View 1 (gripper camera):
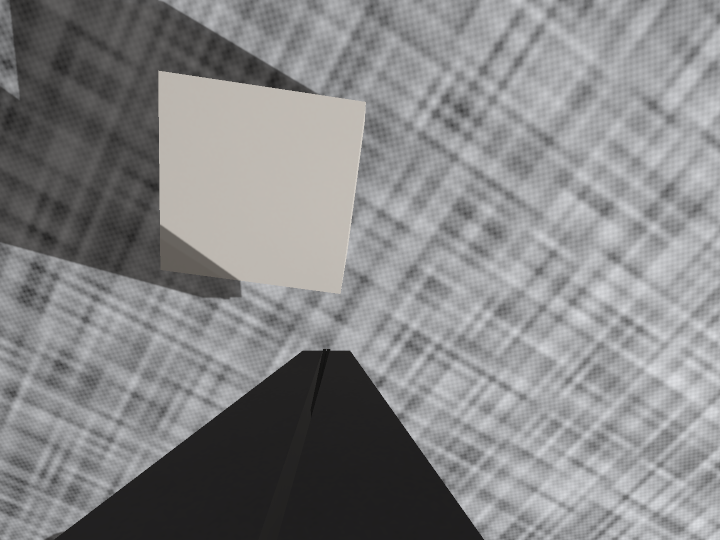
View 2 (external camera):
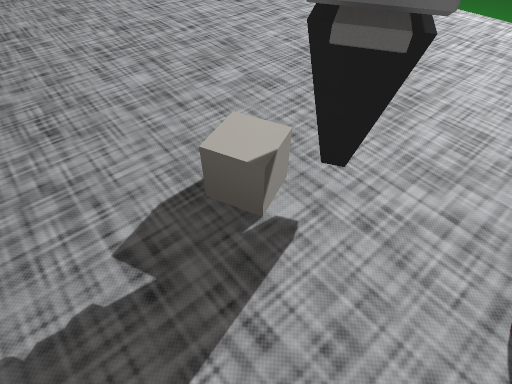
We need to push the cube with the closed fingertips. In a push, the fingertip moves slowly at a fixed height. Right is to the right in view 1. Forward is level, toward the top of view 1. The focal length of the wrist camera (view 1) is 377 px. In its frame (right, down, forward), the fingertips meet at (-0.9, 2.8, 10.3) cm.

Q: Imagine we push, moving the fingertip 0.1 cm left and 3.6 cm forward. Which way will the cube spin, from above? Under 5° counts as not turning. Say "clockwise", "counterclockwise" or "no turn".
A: counterclockwise
